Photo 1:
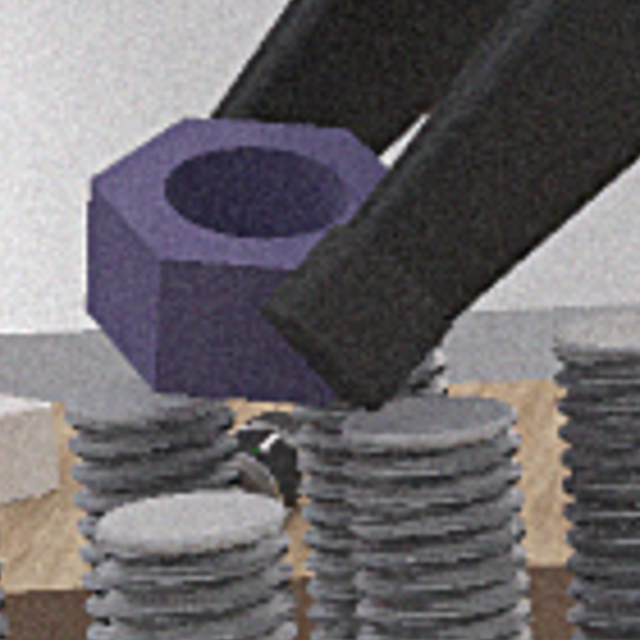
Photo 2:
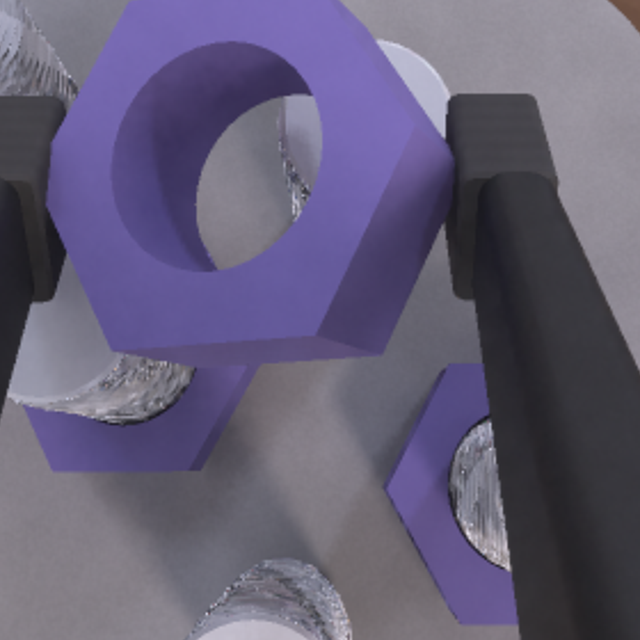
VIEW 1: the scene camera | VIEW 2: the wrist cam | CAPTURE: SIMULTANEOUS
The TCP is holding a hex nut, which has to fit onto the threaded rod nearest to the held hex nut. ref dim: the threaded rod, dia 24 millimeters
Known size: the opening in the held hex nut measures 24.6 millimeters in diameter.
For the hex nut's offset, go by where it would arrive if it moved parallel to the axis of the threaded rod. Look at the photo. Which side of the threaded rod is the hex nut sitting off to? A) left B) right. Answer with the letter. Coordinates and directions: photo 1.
B

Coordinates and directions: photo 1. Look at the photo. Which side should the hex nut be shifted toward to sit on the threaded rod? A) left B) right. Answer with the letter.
A

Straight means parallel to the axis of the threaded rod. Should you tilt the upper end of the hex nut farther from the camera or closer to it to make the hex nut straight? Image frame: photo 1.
farther

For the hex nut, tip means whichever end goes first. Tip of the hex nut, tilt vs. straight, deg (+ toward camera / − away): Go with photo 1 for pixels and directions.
-19°

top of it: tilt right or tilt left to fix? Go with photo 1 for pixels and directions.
left

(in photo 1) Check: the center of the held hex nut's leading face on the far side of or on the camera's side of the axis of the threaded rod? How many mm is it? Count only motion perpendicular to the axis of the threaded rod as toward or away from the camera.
5.0 mm to the camera's side
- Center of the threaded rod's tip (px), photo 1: x=148, y=392
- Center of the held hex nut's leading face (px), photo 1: x=249, y=326
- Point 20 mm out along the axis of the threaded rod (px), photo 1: x=134, y=247
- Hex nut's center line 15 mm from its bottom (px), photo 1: x=255, y=228
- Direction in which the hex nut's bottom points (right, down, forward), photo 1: [-0.06, 0.79, 0.61]
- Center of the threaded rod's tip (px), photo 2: x=368, y=120
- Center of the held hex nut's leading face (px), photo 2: x=287, y=193
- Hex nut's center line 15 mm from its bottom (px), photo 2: x=235, y=164
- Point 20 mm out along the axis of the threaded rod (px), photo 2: x=372, y=73
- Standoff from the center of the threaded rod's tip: 8.9 mm
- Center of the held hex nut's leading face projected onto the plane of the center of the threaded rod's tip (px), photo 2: x=290, y=208
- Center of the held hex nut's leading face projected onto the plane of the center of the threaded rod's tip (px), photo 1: x=255, y=391

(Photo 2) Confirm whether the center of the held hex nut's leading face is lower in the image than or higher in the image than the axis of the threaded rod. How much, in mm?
11.5 mm lower

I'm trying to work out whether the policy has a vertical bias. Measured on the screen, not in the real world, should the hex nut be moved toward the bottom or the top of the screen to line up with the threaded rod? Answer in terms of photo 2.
Top

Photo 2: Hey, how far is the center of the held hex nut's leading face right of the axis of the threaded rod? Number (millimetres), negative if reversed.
-10.0
